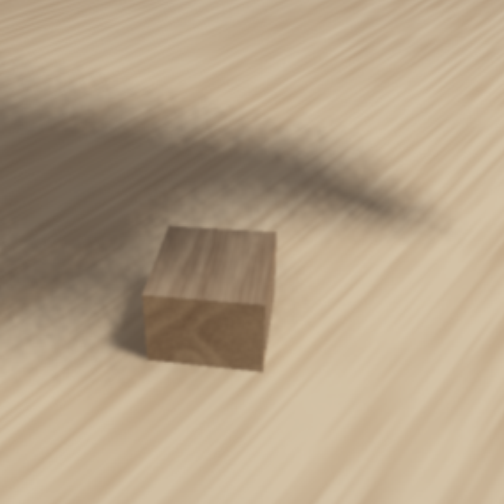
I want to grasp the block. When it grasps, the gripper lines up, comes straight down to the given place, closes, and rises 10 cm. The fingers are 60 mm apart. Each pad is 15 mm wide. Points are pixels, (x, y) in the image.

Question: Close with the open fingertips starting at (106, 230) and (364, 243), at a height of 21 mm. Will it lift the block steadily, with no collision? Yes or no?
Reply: No
